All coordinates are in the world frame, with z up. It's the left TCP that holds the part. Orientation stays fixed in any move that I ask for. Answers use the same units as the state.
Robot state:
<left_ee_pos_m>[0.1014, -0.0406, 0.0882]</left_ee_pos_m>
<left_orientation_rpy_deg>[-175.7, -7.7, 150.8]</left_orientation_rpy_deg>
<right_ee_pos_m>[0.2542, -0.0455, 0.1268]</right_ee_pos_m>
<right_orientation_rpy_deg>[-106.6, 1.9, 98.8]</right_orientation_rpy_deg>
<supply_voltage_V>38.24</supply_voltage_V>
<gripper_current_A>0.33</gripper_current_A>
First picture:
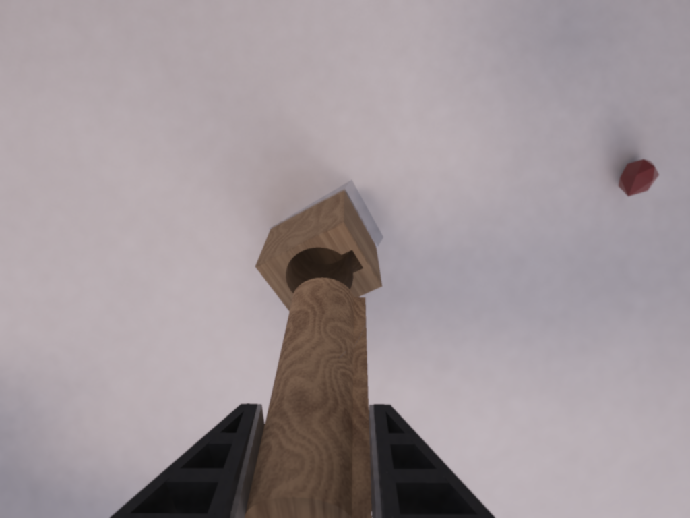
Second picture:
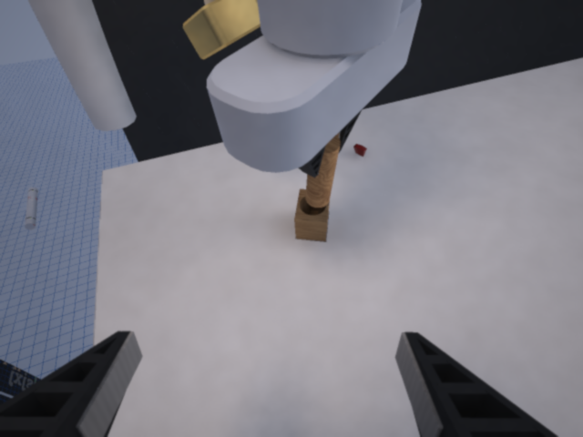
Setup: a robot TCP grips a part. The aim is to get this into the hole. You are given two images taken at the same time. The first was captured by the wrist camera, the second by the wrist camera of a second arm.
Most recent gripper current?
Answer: 0.33 A
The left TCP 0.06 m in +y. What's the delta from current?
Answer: [0.0000, 0.0600, 0.0000]
